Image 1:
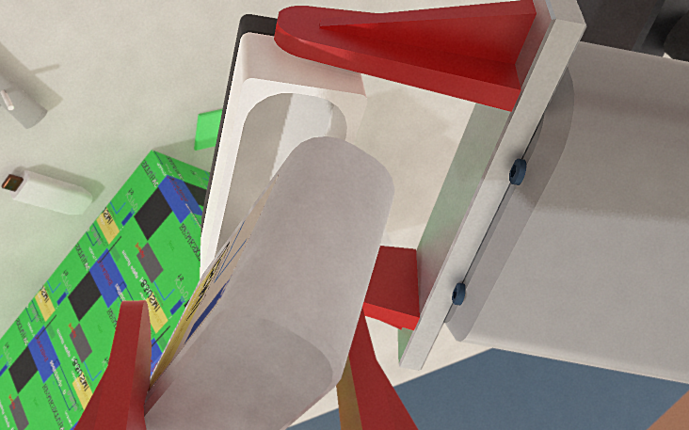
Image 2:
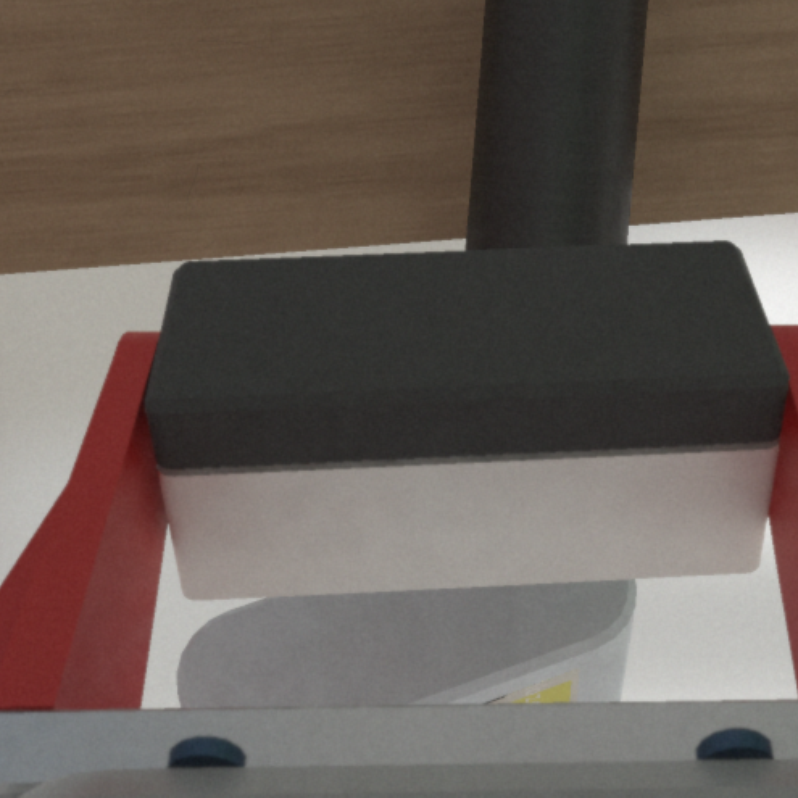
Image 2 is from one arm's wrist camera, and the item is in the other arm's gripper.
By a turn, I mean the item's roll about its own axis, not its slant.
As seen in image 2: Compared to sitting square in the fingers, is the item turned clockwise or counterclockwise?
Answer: Counterclockwise
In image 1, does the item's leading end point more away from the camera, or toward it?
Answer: Away
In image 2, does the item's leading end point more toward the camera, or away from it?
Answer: Toward
